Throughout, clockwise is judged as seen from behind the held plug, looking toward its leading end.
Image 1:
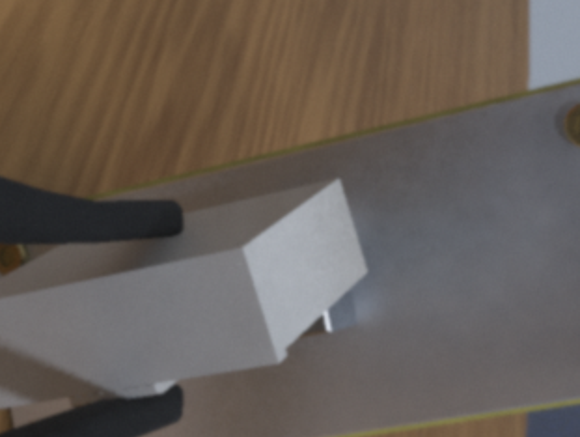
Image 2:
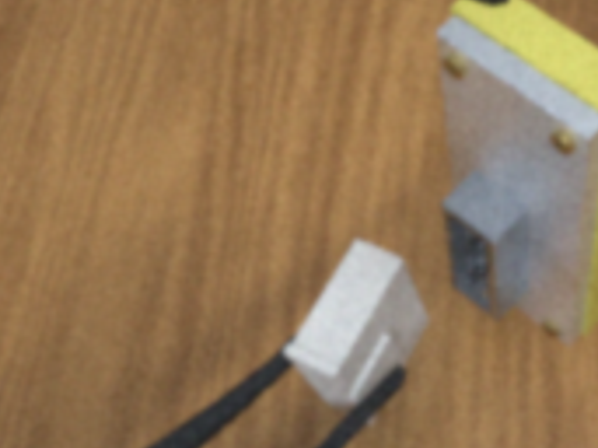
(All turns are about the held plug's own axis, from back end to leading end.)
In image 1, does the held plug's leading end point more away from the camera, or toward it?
Away

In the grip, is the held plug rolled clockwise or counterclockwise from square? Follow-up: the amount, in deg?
Counterclockwise, 12°

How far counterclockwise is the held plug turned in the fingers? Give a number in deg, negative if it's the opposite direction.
+12
